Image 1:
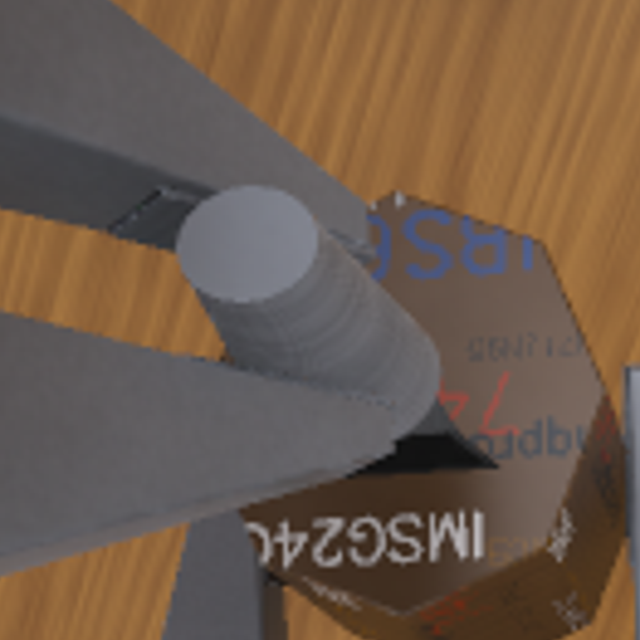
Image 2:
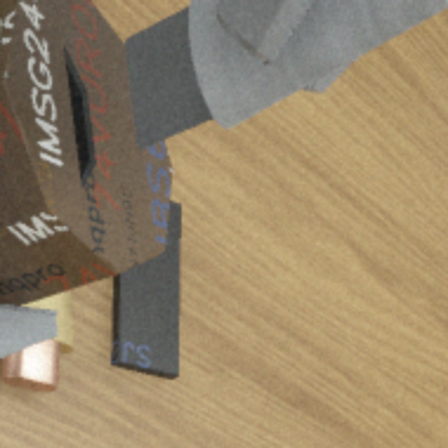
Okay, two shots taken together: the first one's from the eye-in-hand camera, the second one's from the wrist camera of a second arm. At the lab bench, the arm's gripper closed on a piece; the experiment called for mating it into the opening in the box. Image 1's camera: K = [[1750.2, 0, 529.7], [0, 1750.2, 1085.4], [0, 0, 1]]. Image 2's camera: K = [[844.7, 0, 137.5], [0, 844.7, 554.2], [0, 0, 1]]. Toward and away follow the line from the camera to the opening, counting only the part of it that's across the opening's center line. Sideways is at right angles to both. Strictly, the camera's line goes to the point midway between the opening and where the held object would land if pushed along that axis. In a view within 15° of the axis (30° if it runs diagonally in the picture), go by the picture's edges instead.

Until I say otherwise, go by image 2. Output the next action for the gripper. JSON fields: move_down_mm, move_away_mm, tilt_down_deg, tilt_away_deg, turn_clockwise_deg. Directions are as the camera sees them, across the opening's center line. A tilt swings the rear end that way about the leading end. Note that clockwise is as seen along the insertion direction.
{"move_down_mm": -0.1, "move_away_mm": 0.1, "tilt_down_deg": 0, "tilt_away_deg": 0, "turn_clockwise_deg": 0}
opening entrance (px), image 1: [400, 451]
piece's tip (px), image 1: [380, 422]
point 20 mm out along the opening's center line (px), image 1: [342, 372]
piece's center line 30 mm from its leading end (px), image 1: [273, 279]
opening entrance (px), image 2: [82, 122]
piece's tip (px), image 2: [135, 98]
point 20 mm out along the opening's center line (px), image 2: [224, 56]
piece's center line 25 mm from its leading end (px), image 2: [336, 4]
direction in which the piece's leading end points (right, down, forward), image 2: [-0.82, 0.08, 0.56]
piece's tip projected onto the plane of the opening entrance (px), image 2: [82, 123]
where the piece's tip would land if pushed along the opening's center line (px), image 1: [402, 451]
